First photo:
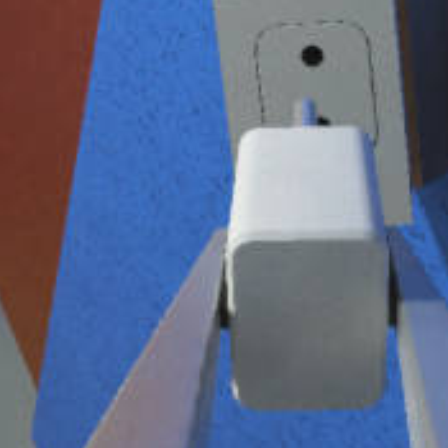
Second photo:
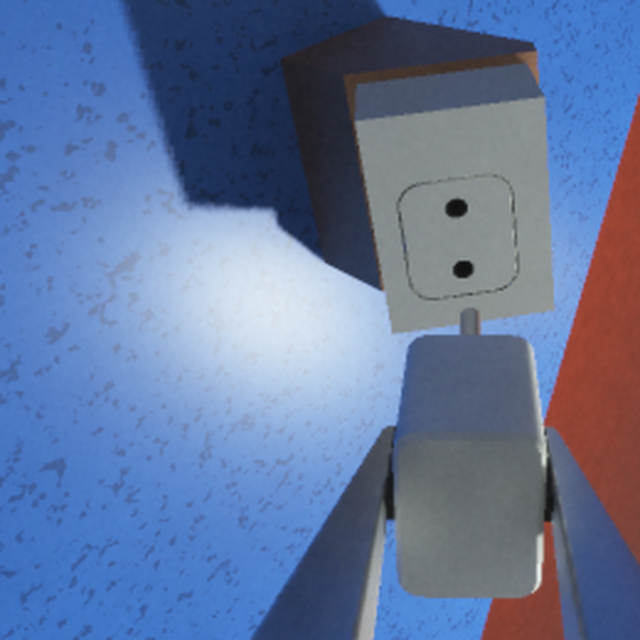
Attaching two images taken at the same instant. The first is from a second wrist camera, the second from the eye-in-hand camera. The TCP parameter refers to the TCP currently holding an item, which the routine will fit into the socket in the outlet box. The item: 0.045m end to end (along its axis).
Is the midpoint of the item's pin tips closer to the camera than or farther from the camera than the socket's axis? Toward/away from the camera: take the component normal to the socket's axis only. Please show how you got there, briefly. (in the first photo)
The first photo: tip at (306, 147), socket at (316, 92)
The second photo: tip at (470, 354), socket at (459, 239)
Let g be the gap along the axis, d the offset away from the first photo's camera, and s the offset to the right in the first photo
s ≈ 0.8 mm
In the first photo it looks 11.2 mm out along the axis: 0.4 g + 0.92 d = 11.2
In the second photo it looks 24.3 mm out along the axis: 0.56 g - 0.76 d - 0.32 s = 24.3
Solving: g = 38.0 mm, d = -4.3 mm
Answer: Closer

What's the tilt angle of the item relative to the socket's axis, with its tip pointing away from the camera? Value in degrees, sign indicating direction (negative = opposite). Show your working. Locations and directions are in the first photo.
If it were straight, the item would be seen about 27° from end-on
It's seen about 34° from end-on
Its tail end leans 34 - 27 = 7° farther from the camera, so its tip points closer to the camera
Answer: -7

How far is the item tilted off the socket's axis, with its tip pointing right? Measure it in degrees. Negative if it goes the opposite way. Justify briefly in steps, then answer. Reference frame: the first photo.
Tip at (306, 147)
30 mm back along its center line: (307, 254)
If it were straight, that would be at (285, 232)
The difference has a component of 26.8 px right
At about 6.05 px/mm, that's 26.8 / 6.05 = 4.4 mm
Its tail end leans asin(4.4 / 30) = 8° that way, so its tip points left
Answer: -8

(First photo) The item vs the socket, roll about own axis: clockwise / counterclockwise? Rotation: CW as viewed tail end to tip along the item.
Clockwise
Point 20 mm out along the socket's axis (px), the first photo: (307, 127)
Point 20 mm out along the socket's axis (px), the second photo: (468, 287)
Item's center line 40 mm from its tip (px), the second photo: (469, 498)
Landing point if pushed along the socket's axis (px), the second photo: (453, 252)
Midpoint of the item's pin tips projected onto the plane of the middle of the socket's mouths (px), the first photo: (323, 77)

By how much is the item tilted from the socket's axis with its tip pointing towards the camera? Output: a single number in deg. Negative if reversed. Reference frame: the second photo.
-9

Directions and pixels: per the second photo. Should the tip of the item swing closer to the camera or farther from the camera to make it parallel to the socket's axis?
Closer
